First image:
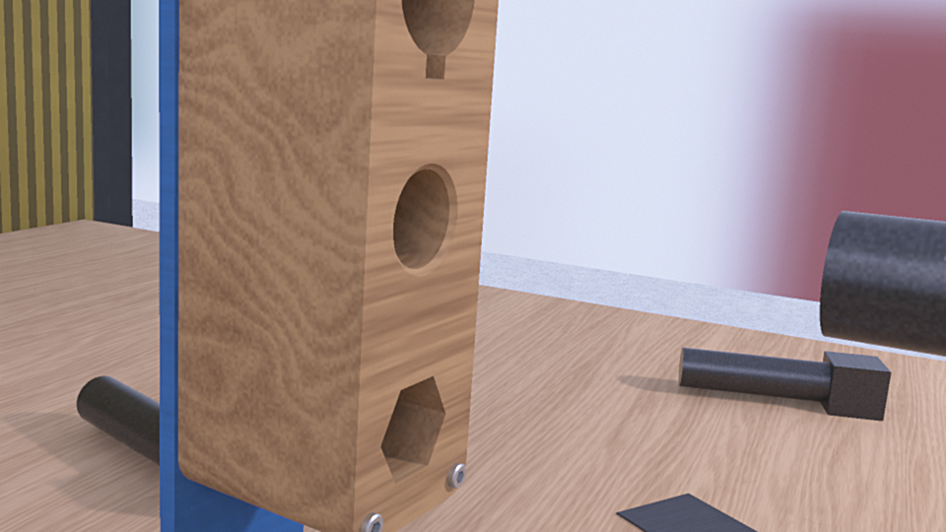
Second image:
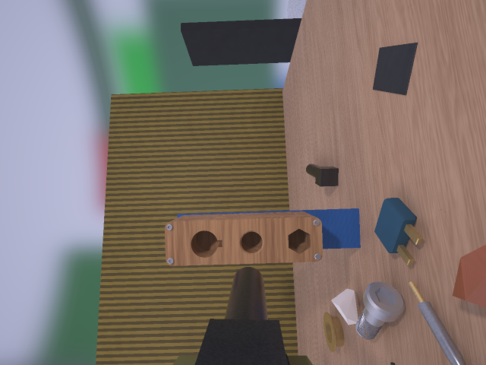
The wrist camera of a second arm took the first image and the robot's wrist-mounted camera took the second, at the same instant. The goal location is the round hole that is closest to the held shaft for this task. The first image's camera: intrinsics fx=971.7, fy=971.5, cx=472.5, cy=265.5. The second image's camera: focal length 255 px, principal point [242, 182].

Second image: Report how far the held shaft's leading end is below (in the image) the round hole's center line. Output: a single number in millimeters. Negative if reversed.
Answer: 7
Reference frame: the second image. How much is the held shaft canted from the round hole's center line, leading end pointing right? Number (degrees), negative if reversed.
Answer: 2
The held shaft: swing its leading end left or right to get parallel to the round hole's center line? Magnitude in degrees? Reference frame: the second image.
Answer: 2° left
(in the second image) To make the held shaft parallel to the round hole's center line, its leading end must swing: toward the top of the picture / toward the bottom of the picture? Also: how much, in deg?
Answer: 1° up
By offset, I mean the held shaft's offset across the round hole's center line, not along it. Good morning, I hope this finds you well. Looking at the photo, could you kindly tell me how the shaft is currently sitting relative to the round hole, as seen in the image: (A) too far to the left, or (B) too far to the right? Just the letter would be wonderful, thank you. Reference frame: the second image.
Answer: A
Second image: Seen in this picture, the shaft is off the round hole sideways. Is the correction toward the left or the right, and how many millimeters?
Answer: Toward the right, 4 mm
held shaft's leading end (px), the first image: [834, 273]
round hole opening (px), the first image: [426, 220]
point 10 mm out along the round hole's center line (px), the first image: [466, 227]
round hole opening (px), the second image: [251, 242]
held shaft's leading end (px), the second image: [248, 282]
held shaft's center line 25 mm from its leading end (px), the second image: [247, 298]
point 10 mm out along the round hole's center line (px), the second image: [252, 245]
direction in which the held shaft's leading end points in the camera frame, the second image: [0.04, 0.02, 1.00]
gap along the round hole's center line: 84 mm
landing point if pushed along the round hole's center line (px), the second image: [247, 249]
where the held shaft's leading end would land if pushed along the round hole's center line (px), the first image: [408, 202]
